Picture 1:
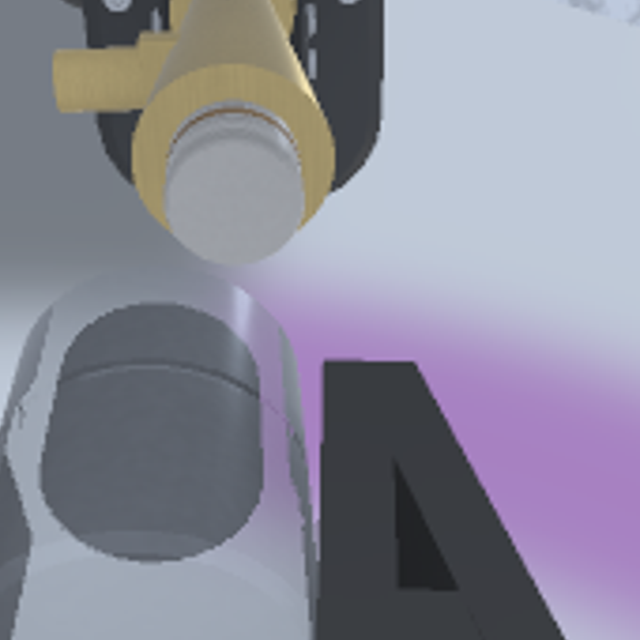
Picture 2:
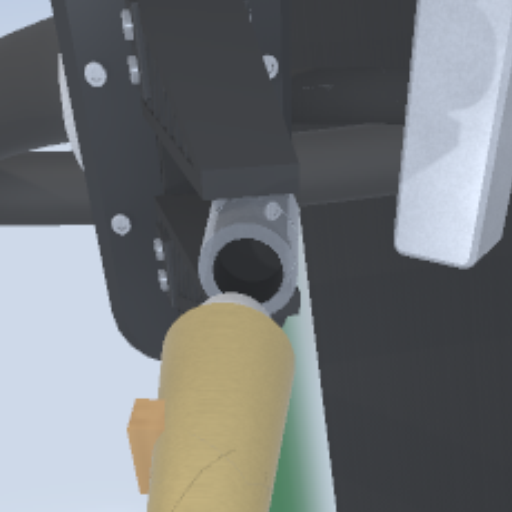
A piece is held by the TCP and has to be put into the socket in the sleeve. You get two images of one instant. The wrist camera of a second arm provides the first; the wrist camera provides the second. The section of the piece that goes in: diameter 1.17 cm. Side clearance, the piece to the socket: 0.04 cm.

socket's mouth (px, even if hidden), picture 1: (160, 388)
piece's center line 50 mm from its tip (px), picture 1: (231, 24)
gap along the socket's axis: 26.4 mm
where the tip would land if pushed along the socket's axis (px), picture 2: (245, 246)
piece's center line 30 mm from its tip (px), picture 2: (214, 465)

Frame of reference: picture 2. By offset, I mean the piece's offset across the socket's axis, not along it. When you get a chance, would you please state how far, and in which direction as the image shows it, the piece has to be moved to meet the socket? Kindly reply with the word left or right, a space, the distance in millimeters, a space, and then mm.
right 1.0 mm

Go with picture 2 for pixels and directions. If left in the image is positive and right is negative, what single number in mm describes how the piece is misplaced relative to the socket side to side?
+1.0 mm
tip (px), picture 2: (234, 328)
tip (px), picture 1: (234, 206)
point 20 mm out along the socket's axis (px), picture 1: (172, 241)
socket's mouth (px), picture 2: (248, 273)
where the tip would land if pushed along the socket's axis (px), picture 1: (237, 386)

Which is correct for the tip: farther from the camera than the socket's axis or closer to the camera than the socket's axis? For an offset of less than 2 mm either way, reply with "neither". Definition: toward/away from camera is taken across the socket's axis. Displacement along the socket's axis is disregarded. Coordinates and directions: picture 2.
closer

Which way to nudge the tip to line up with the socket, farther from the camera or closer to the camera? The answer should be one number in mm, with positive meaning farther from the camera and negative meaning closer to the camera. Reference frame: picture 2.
4.7
